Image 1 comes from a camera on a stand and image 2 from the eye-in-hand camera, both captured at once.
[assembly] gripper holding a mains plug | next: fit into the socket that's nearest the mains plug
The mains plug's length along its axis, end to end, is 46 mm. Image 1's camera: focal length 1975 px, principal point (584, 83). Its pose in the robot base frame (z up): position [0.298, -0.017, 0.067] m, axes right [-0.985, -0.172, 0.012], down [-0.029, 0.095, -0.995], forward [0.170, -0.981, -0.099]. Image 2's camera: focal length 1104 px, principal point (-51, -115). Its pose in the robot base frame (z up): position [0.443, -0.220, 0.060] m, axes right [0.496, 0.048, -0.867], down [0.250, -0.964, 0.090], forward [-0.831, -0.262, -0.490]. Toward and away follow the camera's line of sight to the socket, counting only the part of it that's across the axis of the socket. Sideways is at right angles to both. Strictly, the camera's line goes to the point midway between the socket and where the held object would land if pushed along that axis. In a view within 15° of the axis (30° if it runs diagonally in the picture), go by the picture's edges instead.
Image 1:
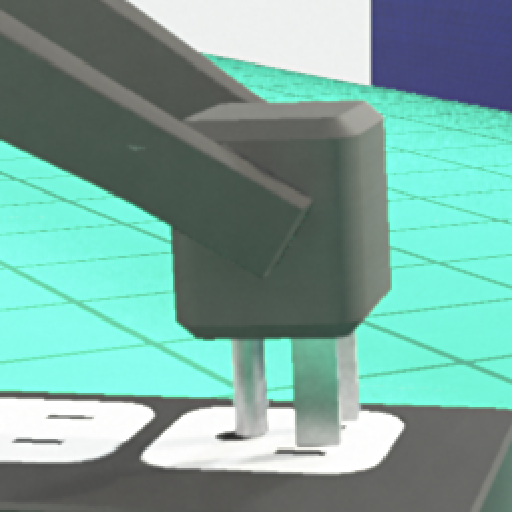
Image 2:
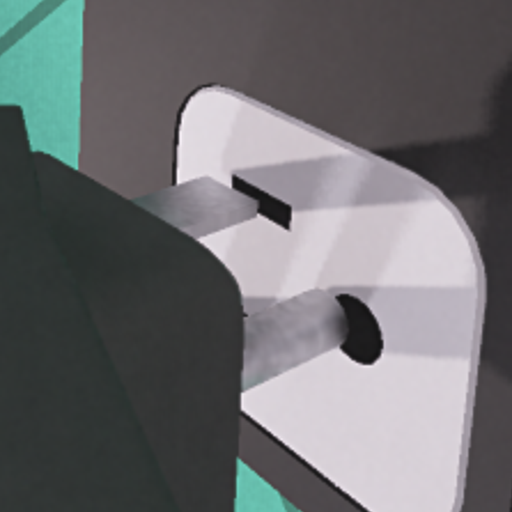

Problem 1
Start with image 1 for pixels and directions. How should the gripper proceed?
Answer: Tilt the mains plug's tail end 3 deg to the right, pivoting on its tip. Shift the mains plug 2.4 mm to the left. Then slide it straight in.
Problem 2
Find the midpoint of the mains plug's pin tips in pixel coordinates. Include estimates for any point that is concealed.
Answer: (293, 434)
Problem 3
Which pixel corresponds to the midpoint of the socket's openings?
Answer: (275, 437)
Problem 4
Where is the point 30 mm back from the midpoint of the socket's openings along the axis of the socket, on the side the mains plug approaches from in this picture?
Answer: (274, 226)
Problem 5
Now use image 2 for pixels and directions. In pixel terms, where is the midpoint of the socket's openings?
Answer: (299, 294)
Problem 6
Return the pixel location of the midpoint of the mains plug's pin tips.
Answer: (274, 283)
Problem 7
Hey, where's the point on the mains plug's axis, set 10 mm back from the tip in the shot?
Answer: (191, 318)
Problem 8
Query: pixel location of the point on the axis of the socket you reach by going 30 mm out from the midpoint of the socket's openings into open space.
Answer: (9, 405)
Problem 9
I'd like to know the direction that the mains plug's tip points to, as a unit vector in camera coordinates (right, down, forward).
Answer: [0.84, -0.10, 0.53]
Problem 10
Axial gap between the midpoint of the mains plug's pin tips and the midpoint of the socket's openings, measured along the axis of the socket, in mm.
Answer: 0.5 mm
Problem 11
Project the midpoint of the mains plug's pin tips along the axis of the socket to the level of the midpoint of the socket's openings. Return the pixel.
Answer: (278, 282)
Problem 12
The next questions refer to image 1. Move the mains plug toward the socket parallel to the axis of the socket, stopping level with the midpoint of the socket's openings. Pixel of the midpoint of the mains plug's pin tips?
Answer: (293, 438)
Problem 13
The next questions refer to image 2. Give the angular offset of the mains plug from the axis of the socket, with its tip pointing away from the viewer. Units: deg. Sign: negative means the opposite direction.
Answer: 2
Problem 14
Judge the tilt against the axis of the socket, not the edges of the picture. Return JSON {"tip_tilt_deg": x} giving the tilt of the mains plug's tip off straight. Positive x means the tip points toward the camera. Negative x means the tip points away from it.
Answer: {"tip_tilt_deg": -2}
